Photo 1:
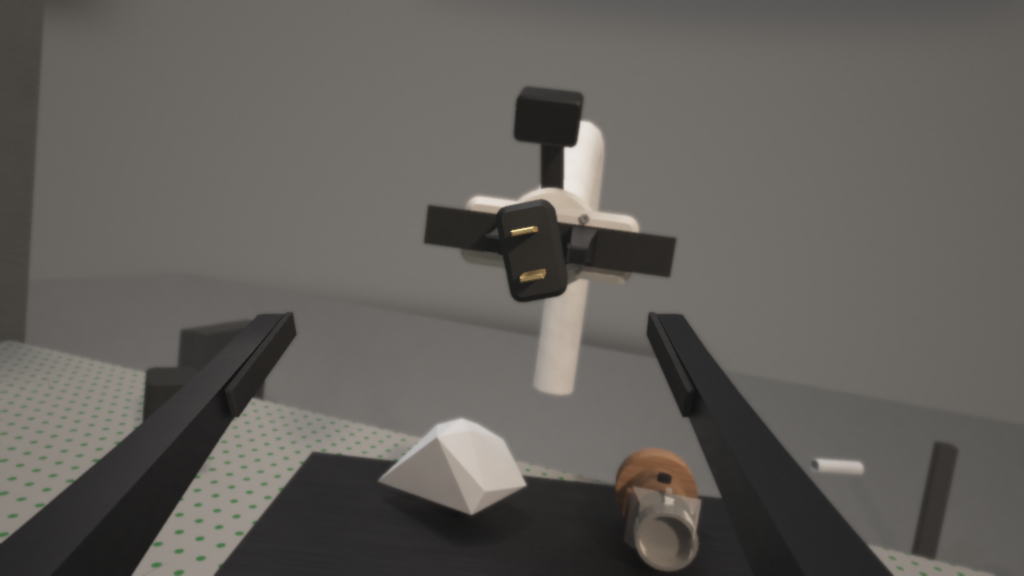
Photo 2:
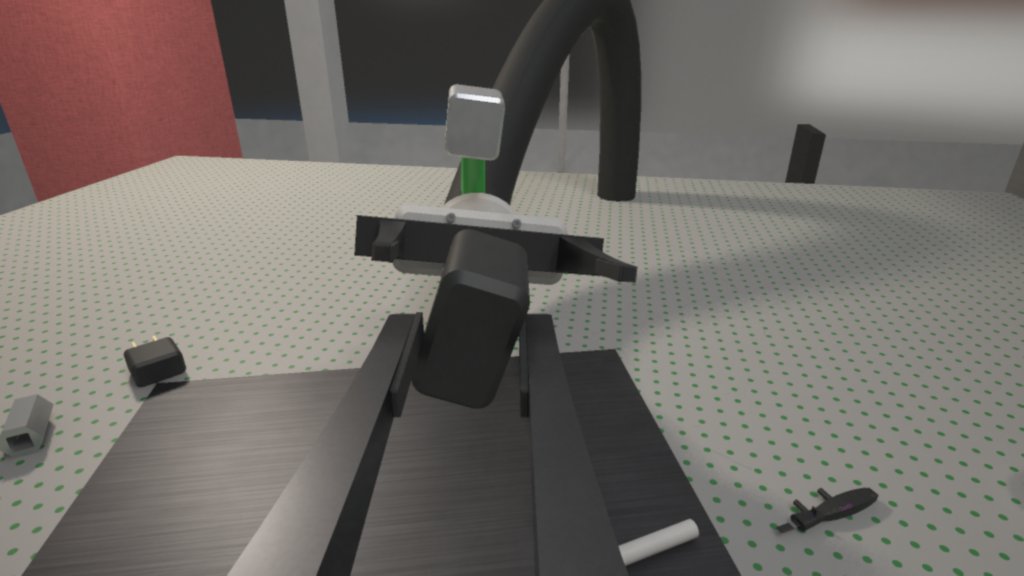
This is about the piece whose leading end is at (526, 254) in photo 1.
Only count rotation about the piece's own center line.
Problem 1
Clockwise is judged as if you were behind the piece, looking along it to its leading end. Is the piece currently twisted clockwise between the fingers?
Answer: Yes
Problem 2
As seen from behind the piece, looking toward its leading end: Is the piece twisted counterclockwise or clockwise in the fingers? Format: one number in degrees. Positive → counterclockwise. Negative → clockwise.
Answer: -19
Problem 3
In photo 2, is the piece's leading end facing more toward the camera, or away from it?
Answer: Away
